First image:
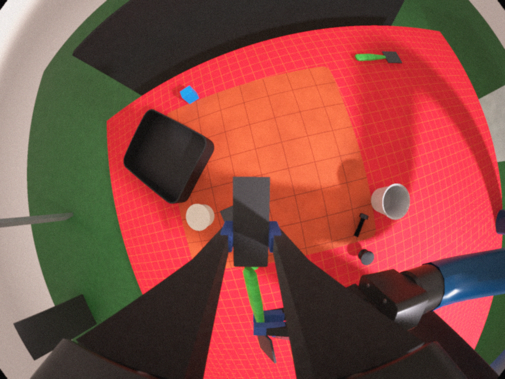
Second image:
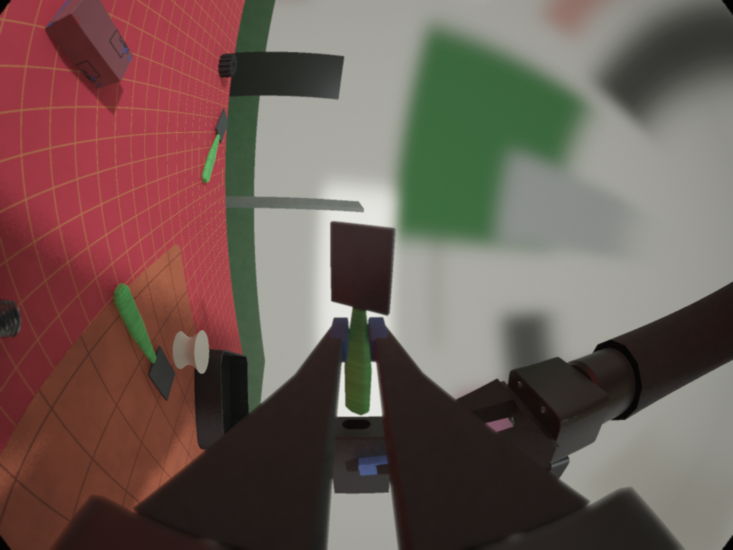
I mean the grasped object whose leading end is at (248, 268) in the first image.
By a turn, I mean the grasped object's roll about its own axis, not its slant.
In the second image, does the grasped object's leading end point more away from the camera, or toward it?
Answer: Away

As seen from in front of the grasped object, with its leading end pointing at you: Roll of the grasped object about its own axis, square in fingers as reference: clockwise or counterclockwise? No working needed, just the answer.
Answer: Counterclockwise

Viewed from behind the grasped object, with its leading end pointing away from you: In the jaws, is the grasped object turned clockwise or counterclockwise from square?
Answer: Clockwise

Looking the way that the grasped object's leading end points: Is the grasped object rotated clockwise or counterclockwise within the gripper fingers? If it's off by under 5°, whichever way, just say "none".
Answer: Clockwise
